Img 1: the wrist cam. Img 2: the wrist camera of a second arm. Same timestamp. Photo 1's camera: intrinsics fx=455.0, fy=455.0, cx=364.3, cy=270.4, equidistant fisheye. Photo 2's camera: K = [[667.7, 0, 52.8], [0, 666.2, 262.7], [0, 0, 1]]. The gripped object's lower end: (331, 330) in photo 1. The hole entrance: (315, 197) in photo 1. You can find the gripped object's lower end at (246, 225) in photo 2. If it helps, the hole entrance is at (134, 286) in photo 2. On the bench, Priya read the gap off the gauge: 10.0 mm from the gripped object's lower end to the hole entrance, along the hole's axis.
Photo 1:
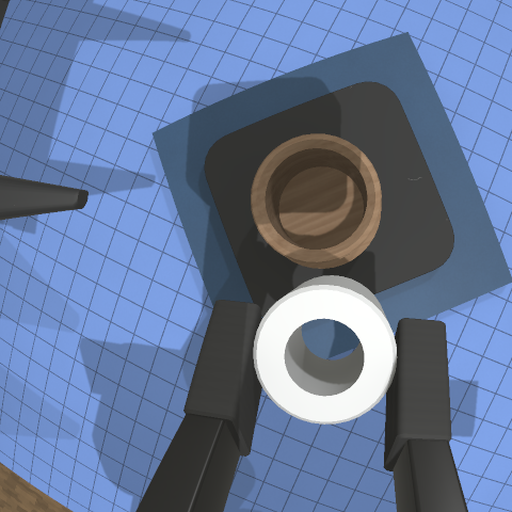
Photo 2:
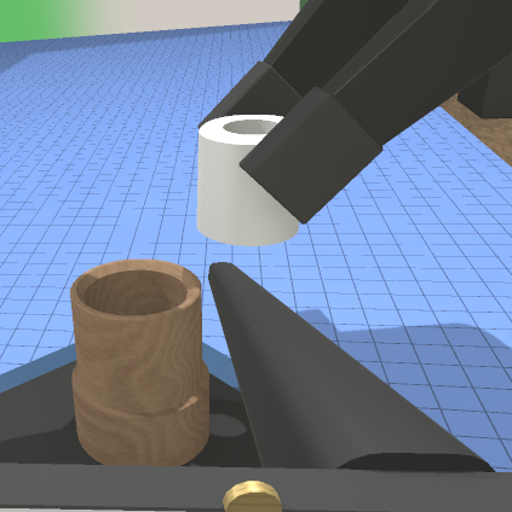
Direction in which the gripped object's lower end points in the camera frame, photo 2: [0.07, 0.89, 0.44]
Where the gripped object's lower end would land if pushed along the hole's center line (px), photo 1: (332, 324)
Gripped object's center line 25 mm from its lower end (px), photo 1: (324, 355)
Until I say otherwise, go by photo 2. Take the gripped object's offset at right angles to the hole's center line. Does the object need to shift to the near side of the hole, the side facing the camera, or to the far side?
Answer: near
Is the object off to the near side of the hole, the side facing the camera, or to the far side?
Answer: far
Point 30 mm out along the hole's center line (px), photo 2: (129, 176)
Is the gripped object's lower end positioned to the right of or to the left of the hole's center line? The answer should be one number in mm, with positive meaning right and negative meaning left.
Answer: +29
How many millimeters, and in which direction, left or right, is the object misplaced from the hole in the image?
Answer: 29 mm, right
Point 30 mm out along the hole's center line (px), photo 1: (304, 176)
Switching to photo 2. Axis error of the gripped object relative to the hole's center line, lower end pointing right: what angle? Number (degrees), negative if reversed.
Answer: -2
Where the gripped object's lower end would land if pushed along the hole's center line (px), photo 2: (245, 259)
